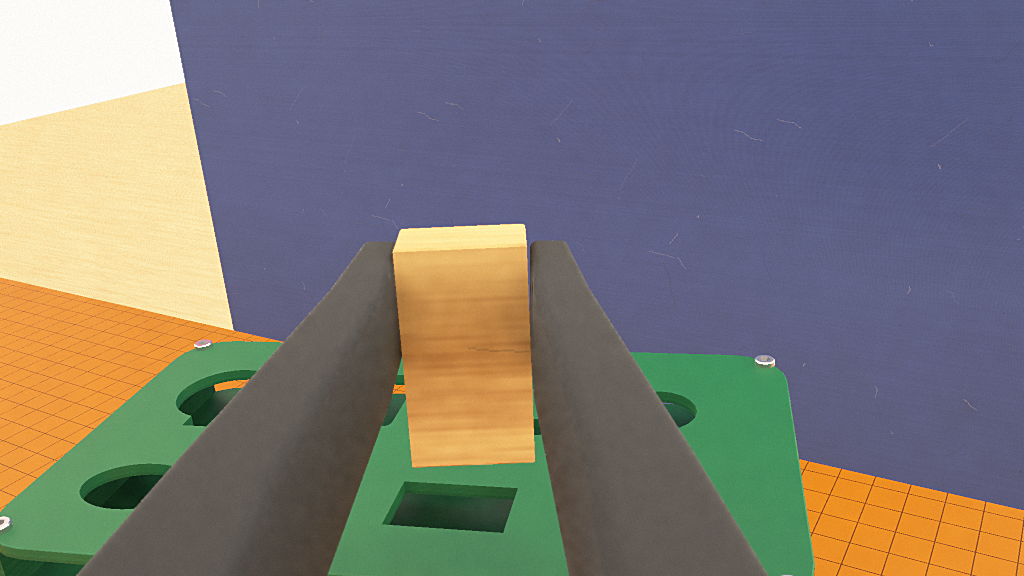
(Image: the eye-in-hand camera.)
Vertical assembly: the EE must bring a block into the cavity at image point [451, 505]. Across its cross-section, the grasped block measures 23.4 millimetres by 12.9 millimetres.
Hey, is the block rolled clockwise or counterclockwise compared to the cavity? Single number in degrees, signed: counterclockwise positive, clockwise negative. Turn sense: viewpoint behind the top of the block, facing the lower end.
12
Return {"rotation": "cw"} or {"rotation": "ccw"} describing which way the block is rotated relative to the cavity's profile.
{"rotation": "ccw"}
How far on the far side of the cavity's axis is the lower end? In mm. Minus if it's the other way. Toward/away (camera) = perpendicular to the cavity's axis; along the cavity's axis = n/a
-15.2
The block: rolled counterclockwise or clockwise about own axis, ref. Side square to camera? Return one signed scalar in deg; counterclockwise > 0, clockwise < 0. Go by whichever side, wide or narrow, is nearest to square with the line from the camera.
-3
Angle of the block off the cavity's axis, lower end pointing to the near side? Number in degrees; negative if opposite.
1
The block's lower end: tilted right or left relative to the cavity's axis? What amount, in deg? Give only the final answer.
left, 1 degree
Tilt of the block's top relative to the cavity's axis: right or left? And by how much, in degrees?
right, 1 degree
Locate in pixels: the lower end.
(474,448)
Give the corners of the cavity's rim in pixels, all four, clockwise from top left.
(404,481), (517,488), (503,532), (381,524)
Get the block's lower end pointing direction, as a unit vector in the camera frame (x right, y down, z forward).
[0.04, 0.94, 0.35]
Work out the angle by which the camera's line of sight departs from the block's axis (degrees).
60 degrees
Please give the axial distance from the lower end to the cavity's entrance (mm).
23.2 mm
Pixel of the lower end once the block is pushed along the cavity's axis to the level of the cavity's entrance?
(483,545)
